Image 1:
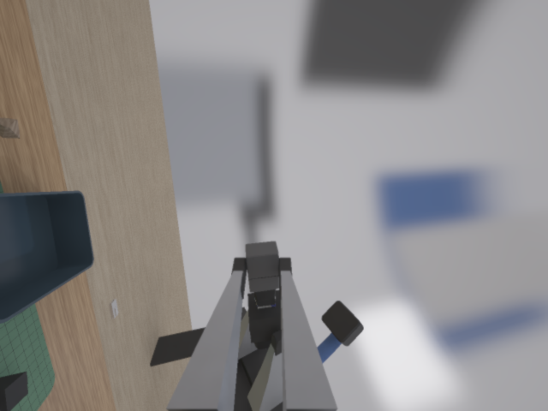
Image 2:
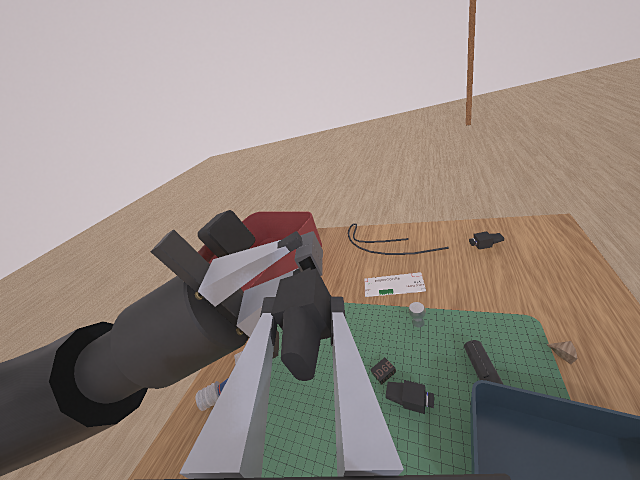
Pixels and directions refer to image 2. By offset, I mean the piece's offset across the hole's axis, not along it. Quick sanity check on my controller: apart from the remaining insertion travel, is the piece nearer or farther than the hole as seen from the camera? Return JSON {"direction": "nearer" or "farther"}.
{"direction": "nearer"}
